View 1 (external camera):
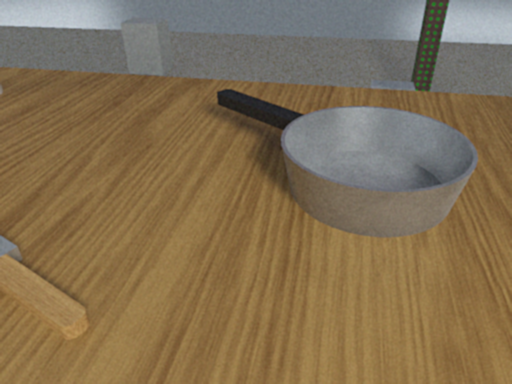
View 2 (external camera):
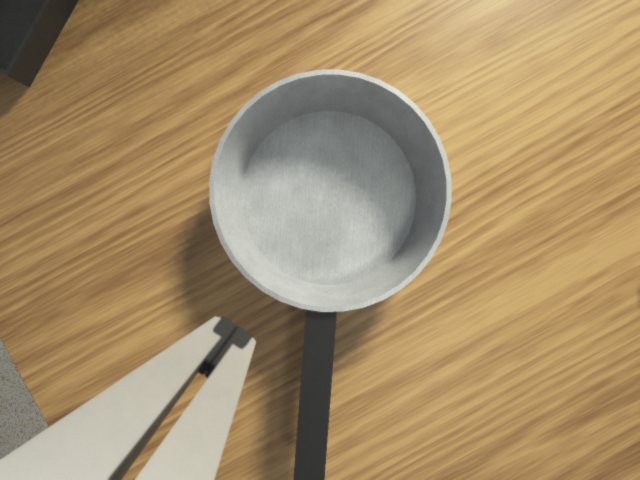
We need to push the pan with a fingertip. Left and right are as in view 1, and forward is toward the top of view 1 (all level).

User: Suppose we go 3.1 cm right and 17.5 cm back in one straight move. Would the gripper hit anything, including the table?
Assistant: No
